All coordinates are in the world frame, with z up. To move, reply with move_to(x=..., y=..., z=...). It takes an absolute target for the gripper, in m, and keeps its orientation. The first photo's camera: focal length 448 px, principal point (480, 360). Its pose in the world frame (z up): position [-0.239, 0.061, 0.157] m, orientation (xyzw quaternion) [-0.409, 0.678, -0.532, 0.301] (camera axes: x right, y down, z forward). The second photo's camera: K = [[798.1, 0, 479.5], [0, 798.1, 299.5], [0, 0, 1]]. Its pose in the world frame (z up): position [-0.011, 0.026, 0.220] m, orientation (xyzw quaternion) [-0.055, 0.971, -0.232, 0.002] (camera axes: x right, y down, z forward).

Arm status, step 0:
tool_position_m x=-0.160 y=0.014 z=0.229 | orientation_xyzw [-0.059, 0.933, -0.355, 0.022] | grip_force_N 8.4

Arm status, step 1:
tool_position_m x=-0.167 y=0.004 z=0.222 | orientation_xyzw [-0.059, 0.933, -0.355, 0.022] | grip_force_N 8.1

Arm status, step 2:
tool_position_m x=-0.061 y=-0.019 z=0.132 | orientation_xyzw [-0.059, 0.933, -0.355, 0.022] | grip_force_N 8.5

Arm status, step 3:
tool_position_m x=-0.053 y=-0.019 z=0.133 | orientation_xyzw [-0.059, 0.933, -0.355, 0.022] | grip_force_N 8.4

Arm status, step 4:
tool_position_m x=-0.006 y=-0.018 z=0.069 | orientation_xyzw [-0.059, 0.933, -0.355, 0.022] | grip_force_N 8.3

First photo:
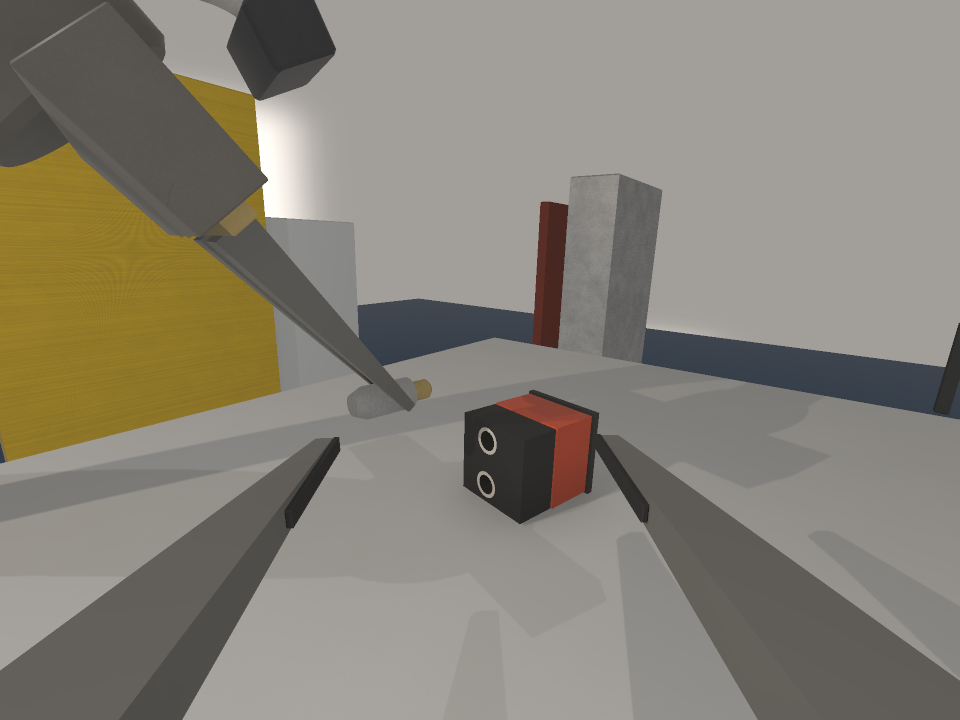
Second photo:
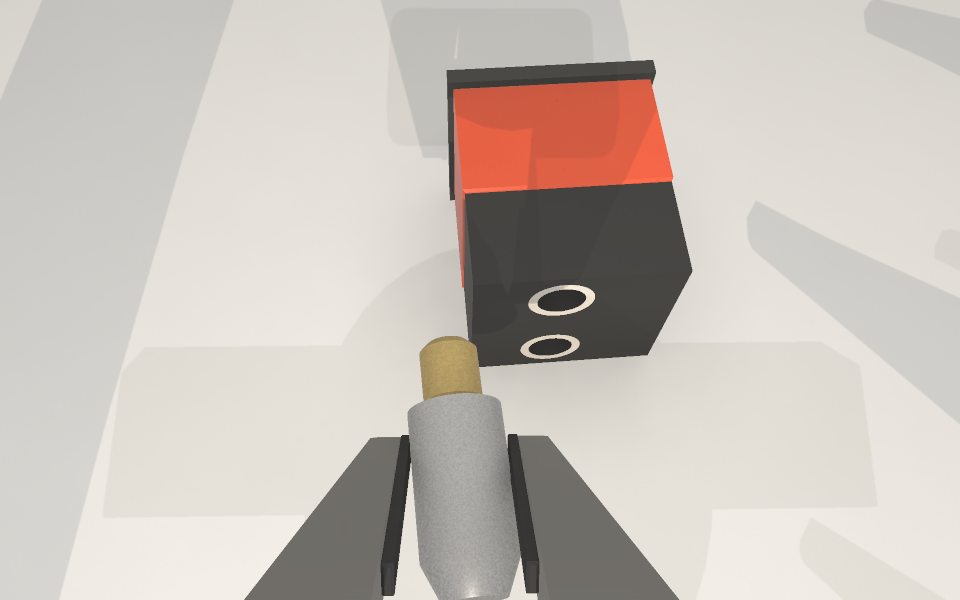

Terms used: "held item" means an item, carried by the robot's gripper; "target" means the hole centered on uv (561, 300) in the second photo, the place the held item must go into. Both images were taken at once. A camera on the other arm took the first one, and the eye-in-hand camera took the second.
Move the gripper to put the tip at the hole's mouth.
move_to(x=-0.031, y=-0.046, z=0.039)
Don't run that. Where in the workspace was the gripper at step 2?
x=-0.061 y=-0.019 z=0.132
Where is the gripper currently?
x=-0.006 y=-0.018 z=0.069
